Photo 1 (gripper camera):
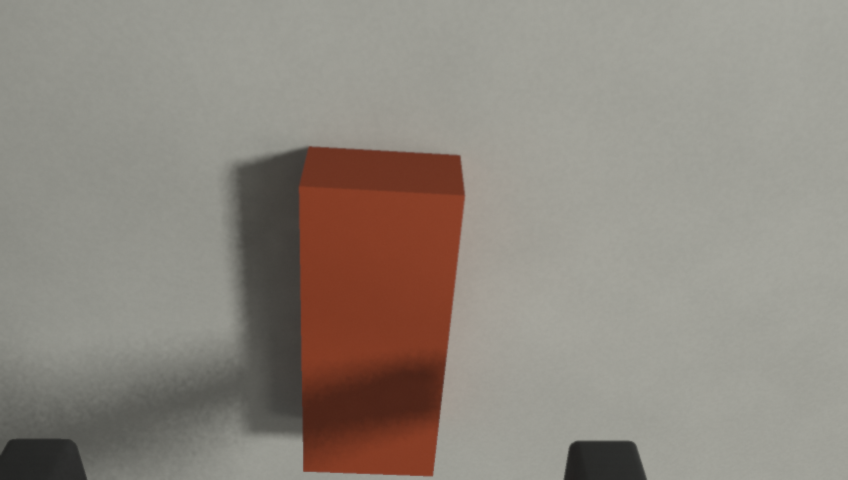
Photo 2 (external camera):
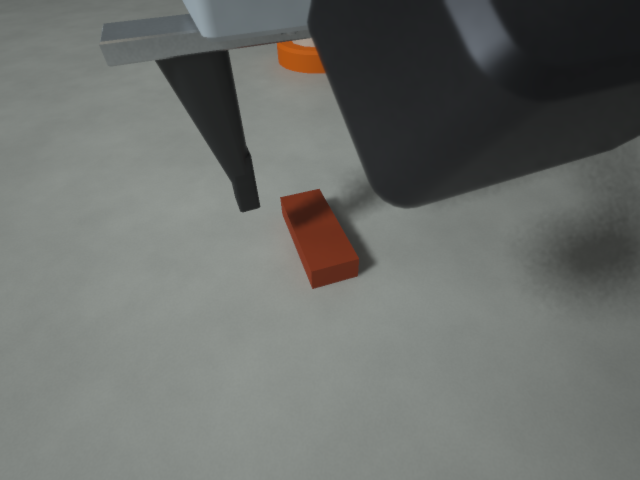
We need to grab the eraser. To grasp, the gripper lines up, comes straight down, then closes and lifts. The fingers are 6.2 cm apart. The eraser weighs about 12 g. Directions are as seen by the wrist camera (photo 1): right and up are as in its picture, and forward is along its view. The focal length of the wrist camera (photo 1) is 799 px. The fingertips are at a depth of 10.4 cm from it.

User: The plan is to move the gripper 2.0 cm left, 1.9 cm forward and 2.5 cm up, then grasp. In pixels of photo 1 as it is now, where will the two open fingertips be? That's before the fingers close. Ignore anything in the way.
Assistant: (9, 270) and (413, 273)

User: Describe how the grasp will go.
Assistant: A finger hits the eraser on the way in.
